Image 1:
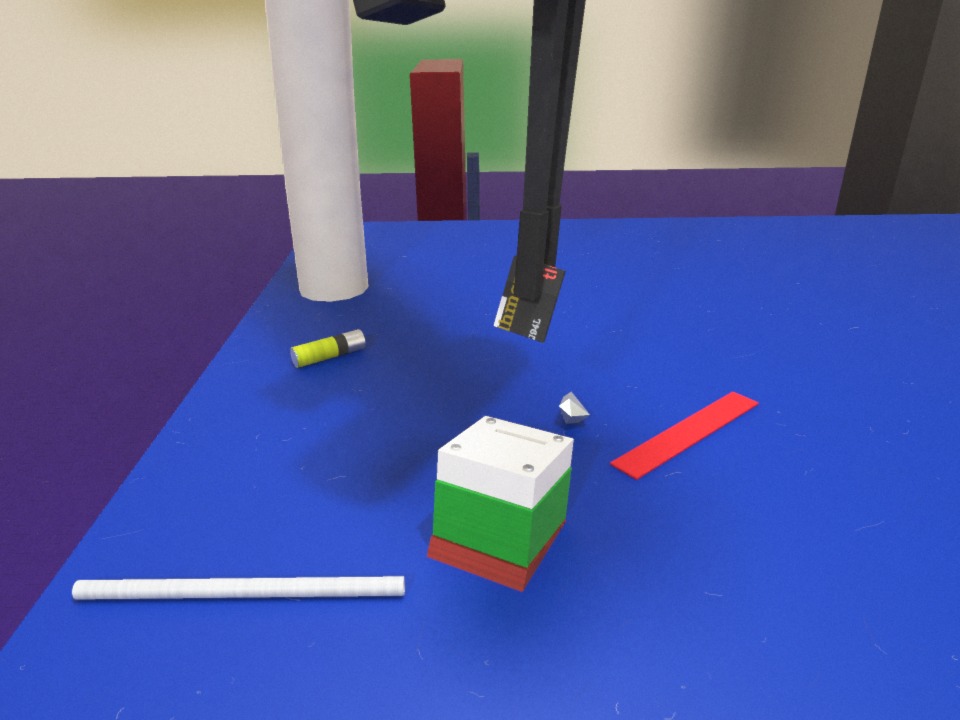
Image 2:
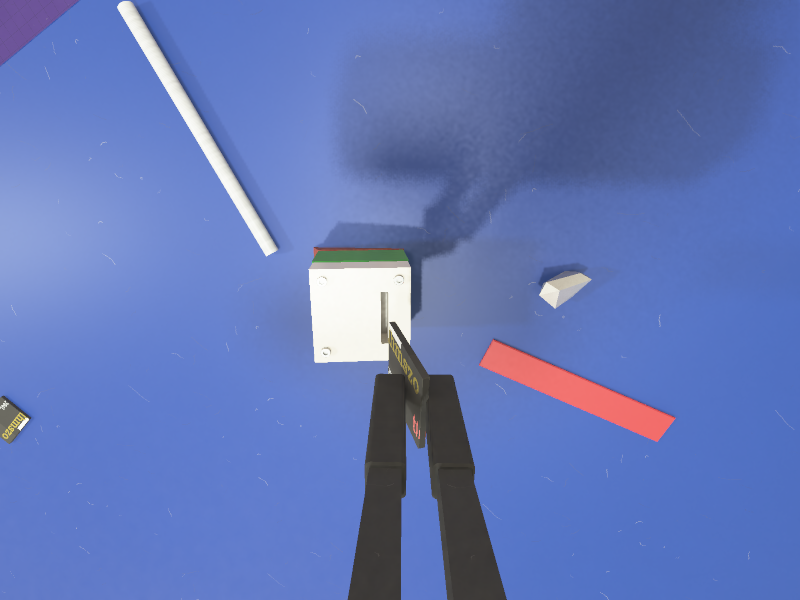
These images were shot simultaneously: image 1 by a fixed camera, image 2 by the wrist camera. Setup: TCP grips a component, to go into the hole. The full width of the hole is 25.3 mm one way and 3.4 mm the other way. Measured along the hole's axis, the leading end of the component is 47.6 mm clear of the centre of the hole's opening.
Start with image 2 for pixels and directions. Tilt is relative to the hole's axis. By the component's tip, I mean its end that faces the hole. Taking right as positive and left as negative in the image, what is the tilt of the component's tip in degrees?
-11°
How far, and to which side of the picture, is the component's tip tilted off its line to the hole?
11° to the left
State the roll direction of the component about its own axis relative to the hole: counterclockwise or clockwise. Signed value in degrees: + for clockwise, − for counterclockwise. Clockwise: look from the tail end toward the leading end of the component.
0
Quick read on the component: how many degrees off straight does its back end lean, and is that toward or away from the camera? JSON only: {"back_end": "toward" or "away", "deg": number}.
{"back_end": "away", "deg": 9}
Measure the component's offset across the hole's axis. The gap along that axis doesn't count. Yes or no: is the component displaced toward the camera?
Yes
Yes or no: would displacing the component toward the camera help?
No
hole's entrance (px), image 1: (520, 436)
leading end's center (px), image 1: (518, 334)
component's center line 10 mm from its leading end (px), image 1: (525, 312)
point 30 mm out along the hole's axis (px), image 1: (526, 374)
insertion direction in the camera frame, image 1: [-0.06, 0.94, 0.33]
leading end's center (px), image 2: (391, 352)
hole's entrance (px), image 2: (384, 318)
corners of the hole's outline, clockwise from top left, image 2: (380, 292), (388, 292), (388, 343), (381, 343)
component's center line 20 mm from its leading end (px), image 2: (409, 388)
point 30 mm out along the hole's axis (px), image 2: (388, 345)
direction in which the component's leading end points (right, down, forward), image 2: [-0.27, -0.39, 0.88]
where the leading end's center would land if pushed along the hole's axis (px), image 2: (384, 307)
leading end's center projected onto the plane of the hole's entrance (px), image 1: (510, 433)
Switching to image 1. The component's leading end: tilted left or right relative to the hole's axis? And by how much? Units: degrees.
left, 11°
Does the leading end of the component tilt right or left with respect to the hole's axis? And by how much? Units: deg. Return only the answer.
left, 11°
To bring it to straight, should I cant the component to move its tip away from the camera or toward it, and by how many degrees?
Tip away from the camera, 9°
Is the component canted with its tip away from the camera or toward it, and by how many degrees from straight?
Tip toward the camera, 9°
